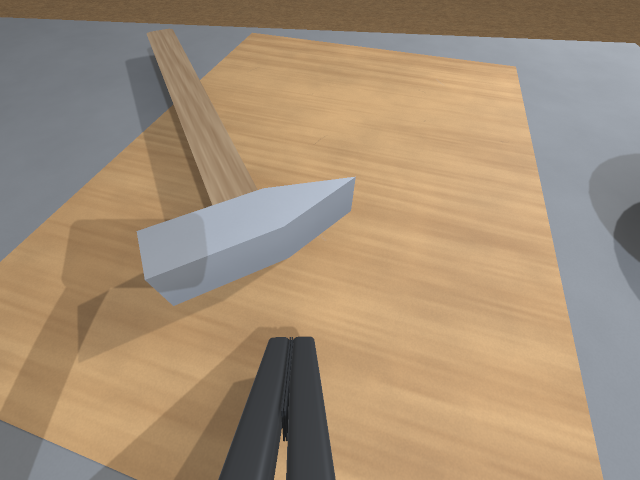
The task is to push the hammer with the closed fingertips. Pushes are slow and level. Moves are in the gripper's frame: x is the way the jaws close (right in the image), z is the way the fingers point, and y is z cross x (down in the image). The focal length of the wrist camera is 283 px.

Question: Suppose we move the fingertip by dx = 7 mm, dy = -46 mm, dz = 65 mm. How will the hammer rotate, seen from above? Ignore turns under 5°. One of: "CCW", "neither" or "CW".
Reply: CCW
